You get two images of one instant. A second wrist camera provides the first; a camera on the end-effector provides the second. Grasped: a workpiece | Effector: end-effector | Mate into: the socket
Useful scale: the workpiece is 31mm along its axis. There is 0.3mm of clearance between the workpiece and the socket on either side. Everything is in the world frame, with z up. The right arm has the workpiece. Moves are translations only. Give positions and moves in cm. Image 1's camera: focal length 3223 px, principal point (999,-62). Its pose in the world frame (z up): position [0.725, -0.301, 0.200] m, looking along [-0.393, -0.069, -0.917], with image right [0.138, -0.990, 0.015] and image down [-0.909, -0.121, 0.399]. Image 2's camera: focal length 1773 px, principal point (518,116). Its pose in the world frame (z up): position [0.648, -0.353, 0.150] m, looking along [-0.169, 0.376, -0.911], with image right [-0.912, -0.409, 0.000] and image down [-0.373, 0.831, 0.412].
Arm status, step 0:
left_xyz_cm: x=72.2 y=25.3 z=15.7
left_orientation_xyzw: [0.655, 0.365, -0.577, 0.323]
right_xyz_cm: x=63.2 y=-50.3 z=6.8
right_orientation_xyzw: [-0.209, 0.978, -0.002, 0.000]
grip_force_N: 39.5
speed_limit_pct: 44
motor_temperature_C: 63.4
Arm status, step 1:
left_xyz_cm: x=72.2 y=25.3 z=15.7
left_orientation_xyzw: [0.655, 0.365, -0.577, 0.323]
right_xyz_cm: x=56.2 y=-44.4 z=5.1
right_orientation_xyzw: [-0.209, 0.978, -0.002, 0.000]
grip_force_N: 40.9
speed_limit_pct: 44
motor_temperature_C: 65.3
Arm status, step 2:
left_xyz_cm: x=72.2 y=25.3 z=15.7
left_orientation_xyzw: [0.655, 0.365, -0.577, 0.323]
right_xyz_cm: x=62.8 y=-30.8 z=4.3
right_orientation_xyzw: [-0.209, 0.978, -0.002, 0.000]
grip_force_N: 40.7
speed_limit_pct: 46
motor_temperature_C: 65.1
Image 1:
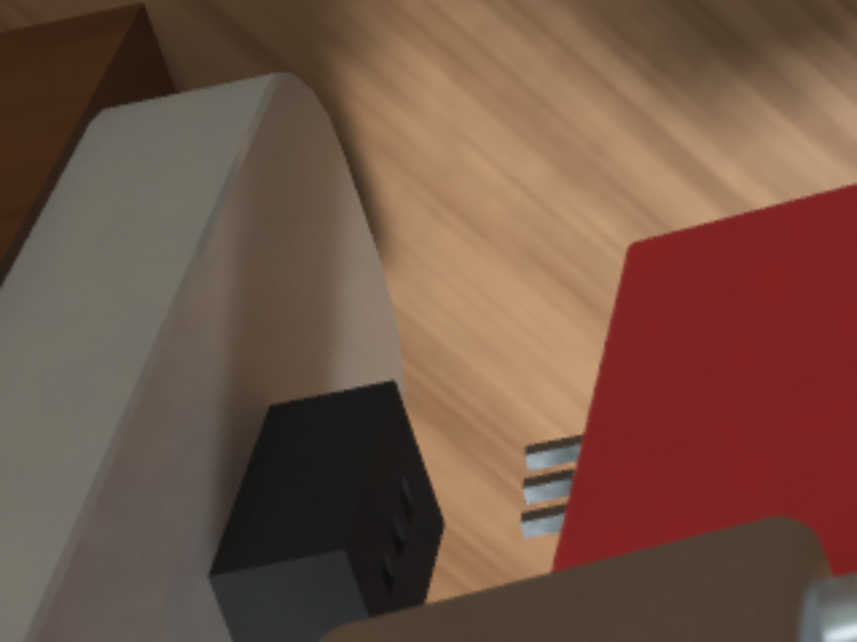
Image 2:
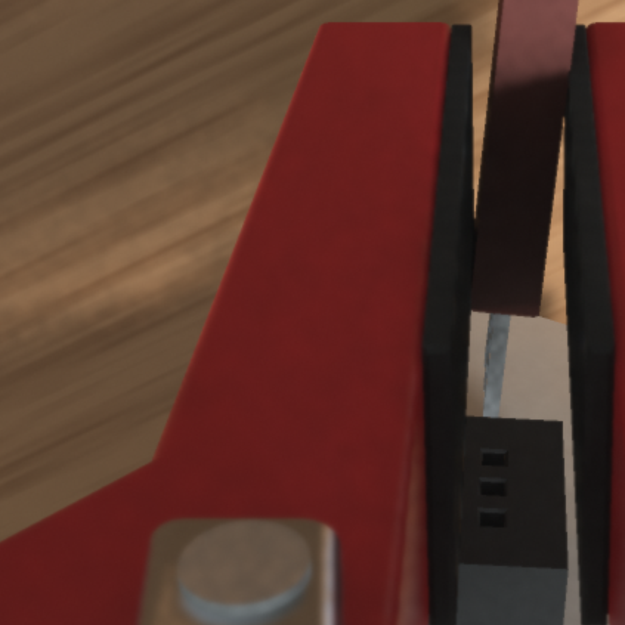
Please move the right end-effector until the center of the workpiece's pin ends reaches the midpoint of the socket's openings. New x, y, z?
x=62.5 y=-30.1 z=4.4
